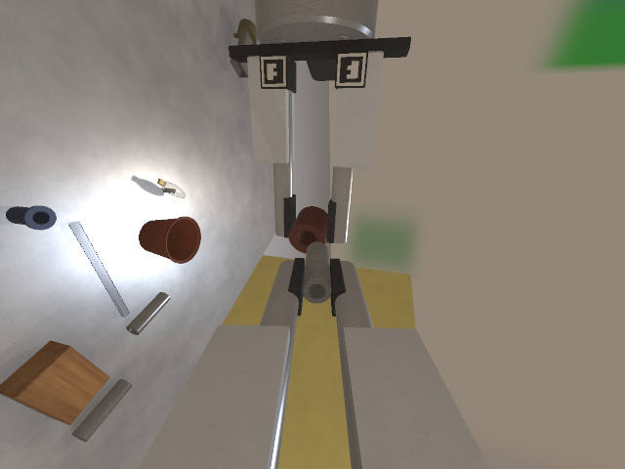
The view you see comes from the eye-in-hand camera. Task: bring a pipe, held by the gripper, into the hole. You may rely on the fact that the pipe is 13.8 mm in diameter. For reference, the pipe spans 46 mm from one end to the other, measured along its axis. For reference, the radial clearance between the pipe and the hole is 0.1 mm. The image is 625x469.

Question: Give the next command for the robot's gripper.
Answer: Tilt the pipe's back end 6.2° left and 19.9° to the far side, pivoting on its tip. Move the pipe 9.7 mm left and 7.9 mm to the far side. Then push it straight in.
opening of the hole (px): (306, 239)
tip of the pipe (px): (317, 251)
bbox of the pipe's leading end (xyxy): [306, 241, 328, 261]
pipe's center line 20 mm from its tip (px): (317, 266)
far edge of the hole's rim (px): (304, 246)
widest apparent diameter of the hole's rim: 19 px
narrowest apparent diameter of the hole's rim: 15 px
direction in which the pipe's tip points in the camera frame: [0.02, -0.34, 0.94]
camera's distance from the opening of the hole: 17.5 cm
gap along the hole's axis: 16.4 mm
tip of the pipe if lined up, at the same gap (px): (300, 254)
